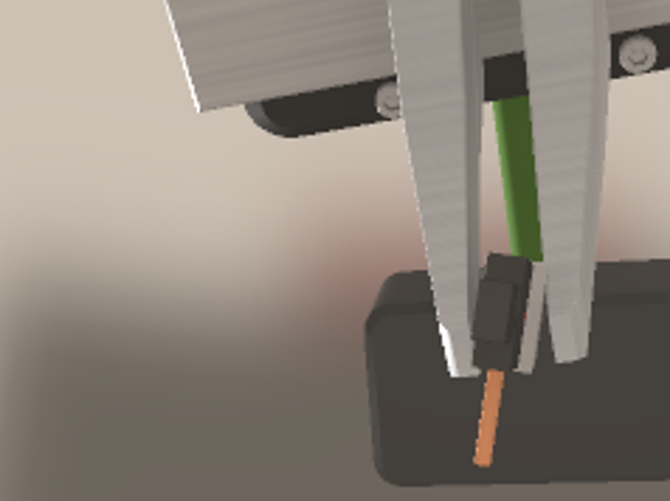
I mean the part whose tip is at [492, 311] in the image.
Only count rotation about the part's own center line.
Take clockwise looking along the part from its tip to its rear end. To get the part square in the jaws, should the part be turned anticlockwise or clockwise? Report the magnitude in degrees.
Anticlockwise, 17°
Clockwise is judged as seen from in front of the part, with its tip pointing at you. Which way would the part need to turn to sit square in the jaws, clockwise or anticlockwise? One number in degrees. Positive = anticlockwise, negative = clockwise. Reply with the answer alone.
17
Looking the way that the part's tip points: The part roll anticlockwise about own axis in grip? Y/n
Yes
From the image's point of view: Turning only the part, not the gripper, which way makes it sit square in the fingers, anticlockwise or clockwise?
Anticlockwise
